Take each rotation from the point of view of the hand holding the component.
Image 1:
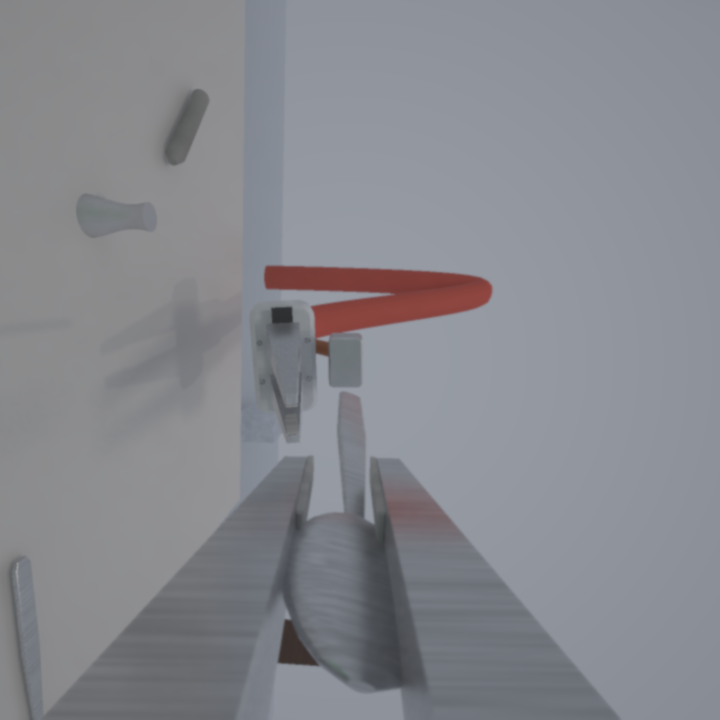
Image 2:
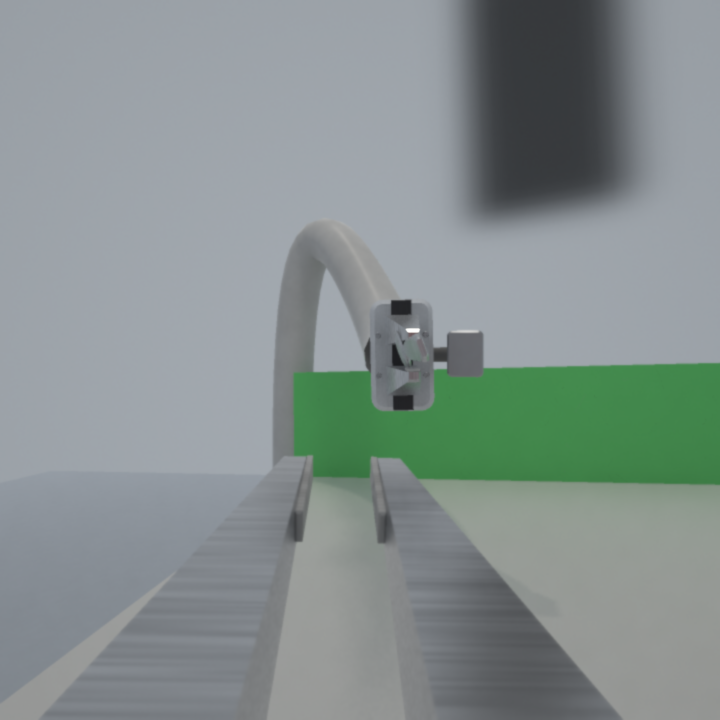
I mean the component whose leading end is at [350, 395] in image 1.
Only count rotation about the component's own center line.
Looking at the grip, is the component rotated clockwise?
yes
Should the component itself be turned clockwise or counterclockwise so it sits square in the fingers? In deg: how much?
counterclockwise, 19 degrees
